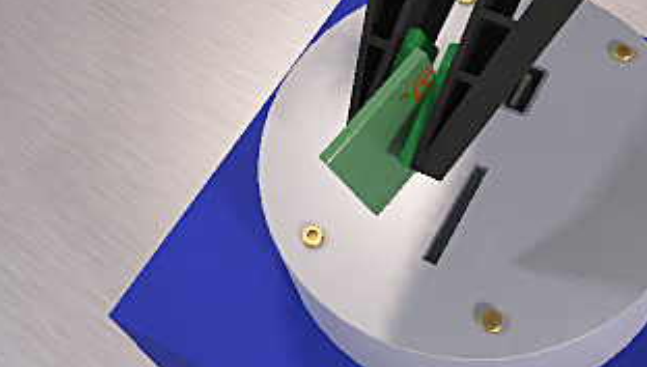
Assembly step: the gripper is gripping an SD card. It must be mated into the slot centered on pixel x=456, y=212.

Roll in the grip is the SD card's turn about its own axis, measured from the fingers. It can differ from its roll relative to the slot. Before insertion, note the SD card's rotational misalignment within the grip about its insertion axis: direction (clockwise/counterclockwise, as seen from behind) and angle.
Clockwise, 15°
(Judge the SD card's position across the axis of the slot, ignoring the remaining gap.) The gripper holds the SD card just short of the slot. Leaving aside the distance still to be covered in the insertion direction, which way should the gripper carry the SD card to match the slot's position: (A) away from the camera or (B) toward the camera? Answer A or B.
A
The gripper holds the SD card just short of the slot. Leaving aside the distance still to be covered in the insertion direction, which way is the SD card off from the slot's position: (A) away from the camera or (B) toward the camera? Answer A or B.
B
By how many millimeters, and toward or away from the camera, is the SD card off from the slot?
0.8 mm toward the camera.
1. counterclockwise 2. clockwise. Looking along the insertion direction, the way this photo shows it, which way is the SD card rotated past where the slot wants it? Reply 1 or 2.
2
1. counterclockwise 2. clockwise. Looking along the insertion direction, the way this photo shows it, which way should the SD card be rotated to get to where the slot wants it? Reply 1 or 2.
1
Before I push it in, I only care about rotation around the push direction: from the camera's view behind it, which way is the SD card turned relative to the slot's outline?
Clockwise
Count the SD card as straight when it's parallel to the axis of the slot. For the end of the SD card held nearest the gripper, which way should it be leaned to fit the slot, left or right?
right
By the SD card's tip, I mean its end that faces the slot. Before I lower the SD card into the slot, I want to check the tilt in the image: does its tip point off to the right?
Yes
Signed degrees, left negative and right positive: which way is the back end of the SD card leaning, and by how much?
-9°
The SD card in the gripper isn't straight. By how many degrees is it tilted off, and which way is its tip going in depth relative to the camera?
10°, tip away from the camera
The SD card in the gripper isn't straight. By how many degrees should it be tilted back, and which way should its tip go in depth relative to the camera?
10°, tip toward the camera
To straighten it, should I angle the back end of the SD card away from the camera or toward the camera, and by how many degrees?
Away from the camera, 10 degrees
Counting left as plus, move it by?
-7.1 mm
